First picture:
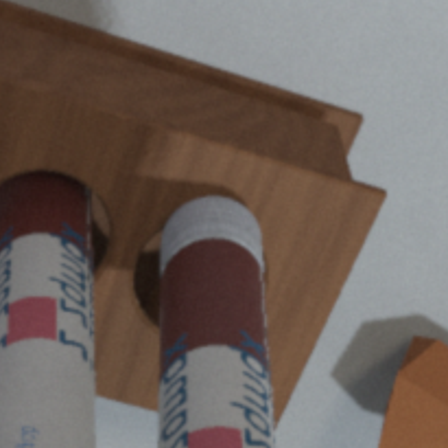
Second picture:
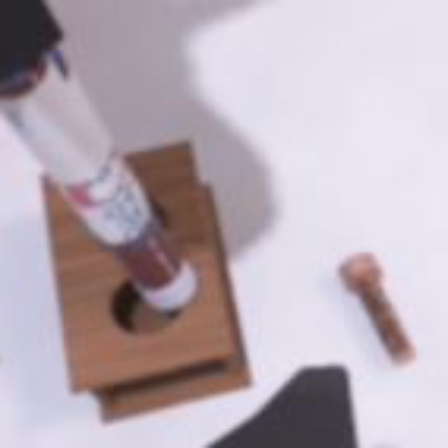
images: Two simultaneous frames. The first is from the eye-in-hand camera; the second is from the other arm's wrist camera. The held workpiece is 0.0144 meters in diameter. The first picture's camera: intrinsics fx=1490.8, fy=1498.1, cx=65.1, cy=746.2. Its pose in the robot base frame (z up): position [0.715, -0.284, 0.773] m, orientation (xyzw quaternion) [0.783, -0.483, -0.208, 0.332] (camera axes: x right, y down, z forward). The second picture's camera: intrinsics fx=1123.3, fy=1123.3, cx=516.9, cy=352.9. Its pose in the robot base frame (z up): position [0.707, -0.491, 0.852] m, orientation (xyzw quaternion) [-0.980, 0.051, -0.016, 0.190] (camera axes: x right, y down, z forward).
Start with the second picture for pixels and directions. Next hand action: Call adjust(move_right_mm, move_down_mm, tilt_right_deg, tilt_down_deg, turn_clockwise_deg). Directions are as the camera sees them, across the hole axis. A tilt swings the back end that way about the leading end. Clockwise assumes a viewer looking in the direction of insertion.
adjust(-7.3, 3.3, 3, 1, 0)

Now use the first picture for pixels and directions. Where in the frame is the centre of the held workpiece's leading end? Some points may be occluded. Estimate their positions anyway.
(210, 240)

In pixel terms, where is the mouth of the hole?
(198, 282)

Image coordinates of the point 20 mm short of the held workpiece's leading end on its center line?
(212, 316)

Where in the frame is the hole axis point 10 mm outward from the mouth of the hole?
(202, 317)

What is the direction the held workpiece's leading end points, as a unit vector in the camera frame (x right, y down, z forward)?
[0.05, -0.74, 0.67]

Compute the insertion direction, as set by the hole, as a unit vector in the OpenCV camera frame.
[0.00, -0.72, 0.69]

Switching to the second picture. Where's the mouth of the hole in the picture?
(145, 301)

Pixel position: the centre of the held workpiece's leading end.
(171, 287)

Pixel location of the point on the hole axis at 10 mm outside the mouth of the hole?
(134, 285)

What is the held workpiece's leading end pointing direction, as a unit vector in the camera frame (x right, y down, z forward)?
[0.04, 0.39, 0.92]

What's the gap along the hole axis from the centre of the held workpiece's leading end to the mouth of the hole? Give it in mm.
2.3 mm

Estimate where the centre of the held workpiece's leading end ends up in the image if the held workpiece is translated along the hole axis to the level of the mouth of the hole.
(173, 290)

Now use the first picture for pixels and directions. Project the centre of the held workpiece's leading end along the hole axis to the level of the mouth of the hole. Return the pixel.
(209, 232)
